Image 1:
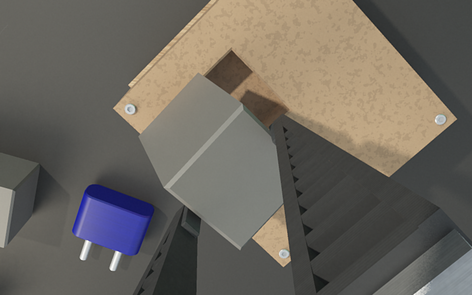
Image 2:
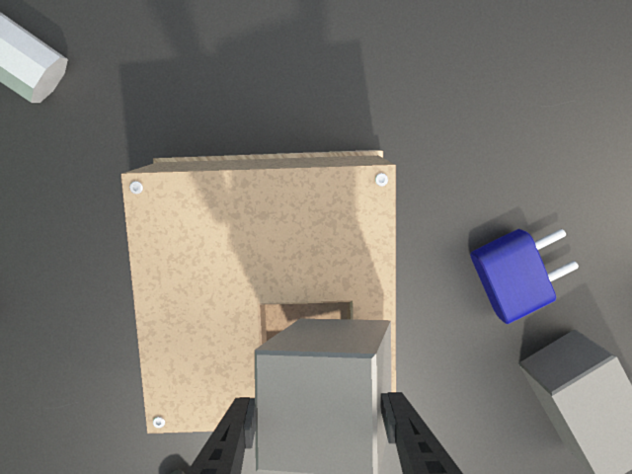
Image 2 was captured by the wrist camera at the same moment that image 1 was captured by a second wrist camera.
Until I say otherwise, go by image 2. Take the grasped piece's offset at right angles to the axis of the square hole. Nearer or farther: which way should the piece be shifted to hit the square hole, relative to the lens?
Nearer
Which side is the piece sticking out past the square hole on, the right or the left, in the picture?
right
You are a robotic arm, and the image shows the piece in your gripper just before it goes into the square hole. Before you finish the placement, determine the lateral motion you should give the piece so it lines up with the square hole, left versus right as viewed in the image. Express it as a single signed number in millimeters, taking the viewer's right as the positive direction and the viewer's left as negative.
-15.5 mm
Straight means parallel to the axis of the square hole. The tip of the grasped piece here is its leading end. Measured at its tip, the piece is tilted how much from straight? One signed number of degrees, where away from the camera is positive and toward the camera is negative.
+12°
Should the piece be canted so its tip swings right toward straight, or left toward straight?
Left
